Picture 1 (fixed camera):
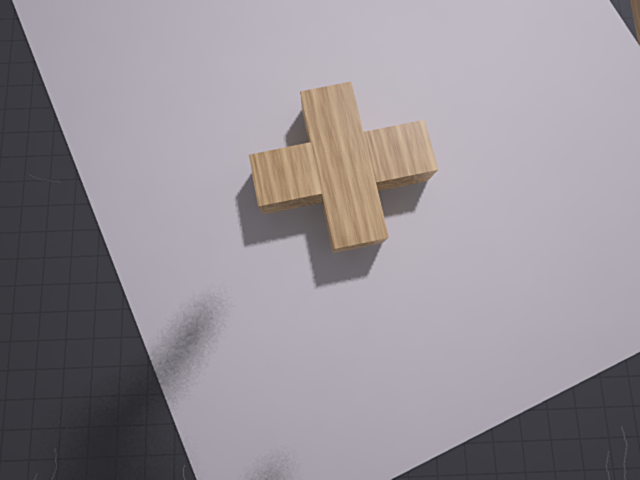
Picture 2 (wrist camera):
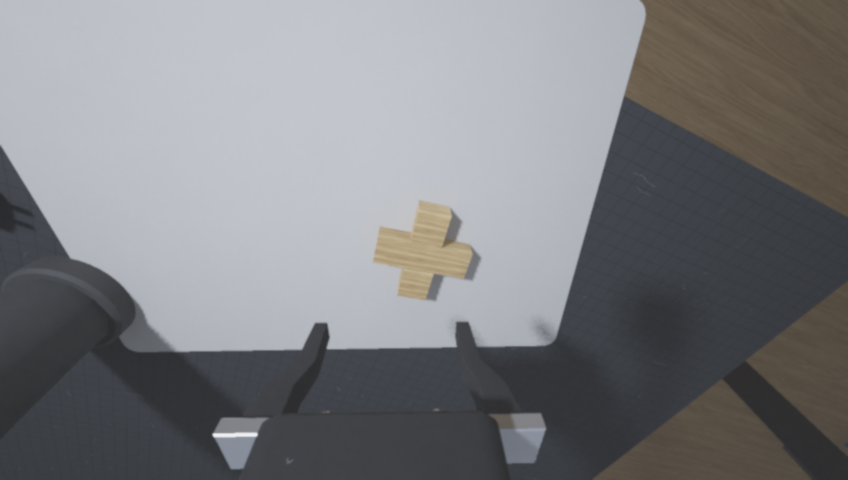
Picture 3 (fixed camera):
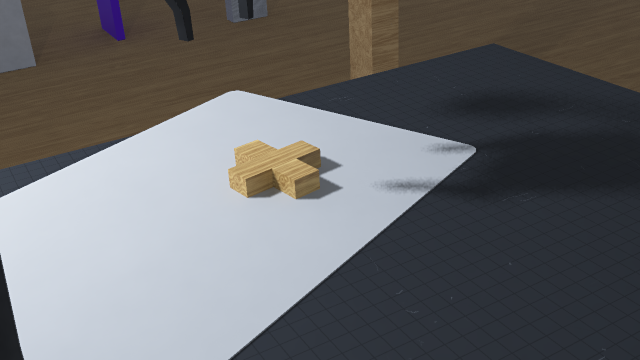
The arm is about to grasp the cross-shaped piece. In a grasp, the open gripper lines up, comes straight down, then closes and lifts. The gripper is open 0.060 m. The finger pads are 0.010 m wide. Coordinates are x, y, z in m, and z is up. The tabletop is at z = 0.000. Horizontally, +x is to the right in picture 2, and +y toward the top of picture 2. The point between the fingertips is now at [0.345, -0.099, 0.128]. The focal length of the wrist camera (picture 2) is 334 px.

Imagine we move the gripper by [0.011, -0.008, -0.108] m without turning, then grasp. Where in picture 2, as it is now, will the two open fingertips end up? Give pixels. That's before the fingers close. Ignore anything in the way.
[375, 234] and [453, 234]

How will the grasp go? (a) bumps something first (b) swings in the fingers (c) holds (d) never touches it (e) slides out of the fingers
d

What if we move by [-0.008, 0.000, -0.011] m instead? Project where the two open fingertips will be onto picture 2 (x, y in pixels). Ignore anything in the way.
[317, 314] and [437, 313]

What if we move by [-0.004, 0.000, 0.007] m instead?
[317, 341] and [448, 339]

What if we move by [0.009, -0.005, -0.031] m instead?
[357, 295] and [464, 295]

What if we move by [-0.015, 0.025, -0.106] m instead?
[335, 195] and [420, 196]
